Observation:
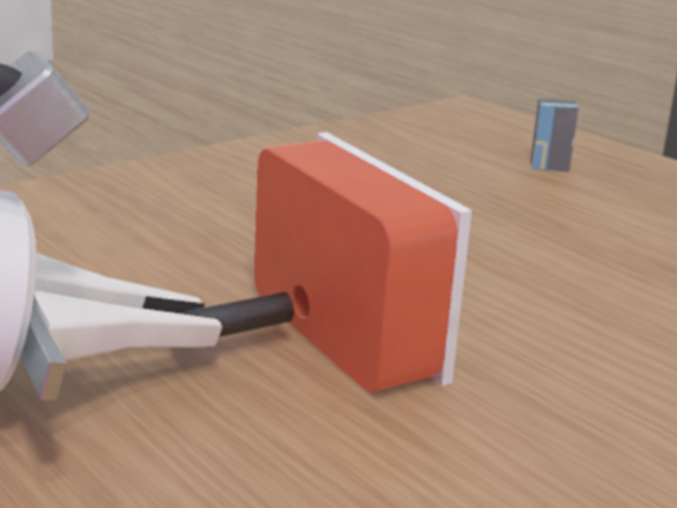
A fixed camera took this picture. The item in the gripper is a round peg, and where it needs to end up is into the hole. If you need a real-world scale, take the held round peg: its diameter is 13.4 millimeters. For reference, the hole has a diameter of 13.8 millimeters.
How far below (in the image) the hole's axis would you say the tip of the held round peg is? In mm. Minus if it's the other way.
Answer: 1
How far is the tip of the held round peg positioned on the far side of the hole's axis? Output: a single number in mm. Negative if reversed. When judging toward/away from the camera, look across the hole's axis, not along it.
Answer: 0
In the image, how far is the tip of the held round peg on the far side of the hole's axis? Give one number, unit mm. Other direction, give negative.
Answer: 0
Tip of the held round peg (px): (286, 306)
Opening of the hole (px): (300, 301)
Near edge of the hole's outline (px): (308, 300)
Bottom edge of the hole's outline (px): (304, 317)
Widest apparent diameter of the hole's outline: 32 px
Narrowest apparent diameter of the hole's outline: 15 px
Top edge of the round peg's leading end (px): (283, 291)
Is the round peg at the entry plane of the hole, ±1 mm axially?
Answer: No
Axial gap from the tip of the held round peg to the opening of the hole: 7 mm
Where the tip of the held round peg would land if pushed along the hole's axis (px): (300, 303)
